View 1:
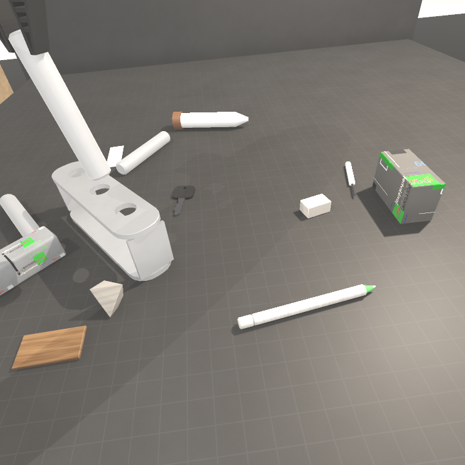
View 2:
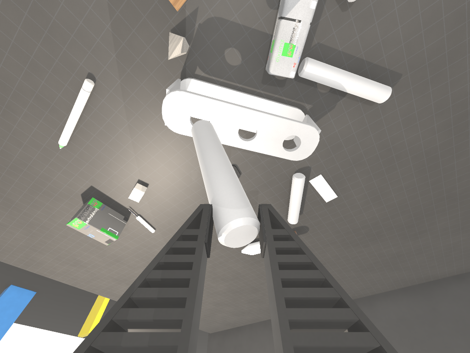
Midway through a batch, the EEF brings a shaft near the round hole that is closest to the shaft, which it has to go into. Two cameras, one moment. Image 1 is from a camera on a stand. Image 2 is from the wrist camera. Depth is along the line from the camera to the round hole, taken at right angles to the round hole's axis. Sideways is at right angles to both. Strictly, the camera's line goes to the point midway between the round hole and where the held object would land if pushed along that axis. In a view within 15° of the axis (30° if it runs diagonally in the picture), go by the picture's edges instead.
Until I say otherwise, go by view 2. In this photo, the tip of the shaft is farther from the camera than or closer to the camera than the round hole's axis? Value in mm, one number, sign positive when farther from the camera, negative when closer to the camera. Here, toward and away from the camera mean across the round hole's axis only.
-8.7
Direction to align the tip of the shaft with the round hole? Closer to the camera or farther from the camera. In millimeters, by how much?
Farther, 8.7 mm
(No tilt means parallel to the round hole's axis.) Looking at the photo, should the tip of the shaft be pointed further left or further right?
It should be pointed further right.
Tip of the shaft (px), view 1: (101, 176)
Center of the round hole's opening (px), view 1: (125, 209)
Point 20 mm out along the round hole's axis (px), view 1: (118, 189)
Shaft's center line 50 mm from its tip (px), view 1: (67, 114)
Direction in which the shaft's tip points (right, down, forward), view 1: [0.30, 0.81, 0.51]
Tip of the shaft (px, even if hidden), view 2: (202, 129)
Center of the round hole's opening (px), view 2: (199, 120)
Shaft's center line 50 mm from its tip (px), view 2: (214, 163)
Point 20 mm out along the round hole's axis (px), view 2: (196, 129)
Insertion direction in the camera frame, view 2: [0.00, -0.61, 0.79]
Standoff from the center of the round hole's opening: 34.2 mm
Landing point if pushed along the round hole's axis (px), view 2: (207, 114)
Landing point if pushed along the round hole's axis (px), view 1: (114, 210)
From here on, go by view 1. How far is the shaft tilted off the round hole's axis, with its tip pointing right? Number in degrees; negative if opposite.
9
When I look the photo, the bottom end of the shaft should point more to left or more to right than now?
left
